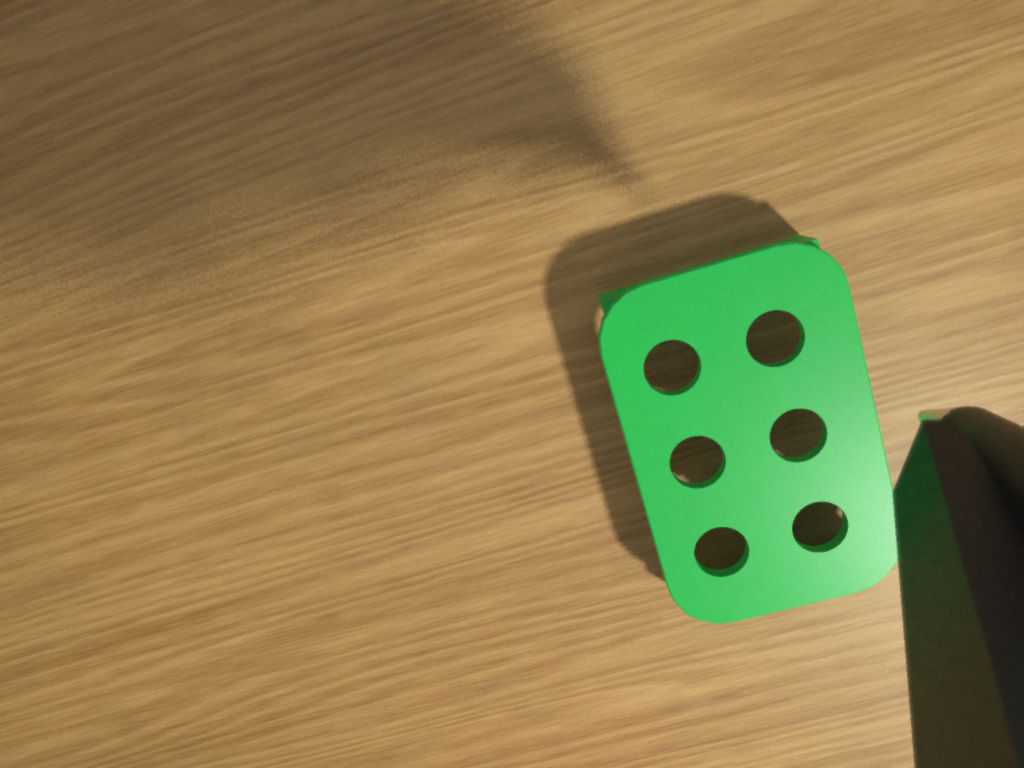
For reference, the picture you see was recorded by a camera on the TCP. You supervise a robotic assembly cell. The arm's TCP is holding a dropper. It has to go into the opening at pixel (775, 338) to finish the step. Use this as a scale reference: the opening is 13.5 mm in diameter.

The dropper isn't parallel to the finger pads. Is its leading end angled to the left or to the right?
right
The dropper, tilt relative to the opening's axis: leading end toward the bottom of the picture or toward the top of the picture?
down
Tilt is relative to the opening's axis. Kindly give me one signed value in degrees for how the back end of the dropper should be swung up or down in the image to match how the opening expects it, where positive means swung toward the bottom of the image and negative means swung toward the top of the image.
+4°
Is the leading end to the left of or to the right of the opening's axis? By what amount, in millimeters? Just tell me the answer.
right, 15.1 mm
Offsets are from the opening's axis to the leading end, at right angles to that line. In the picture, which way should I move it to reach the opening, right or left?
left
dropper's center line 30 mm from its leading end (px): (1000, 459)
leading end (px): (924, 415)
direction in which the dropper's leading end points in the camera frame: [0.13, -0.17, 0.98]
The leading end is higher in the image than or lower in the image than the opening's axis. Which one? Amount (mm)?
lower, 5.3 mm
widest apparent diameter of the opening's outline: 60 px
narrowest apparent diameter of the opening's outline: 56 px
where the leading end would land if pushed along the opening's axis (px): (839, 362)
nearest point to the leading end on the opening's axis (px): (841, 385)
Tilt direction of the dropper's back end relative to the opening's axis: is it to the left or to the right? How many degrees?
left, 5 degrees
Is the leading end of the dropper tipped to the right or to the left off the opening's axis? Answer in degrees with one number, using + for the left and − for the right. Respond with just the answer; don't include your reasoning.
-5
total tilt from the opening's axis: 6 degrees
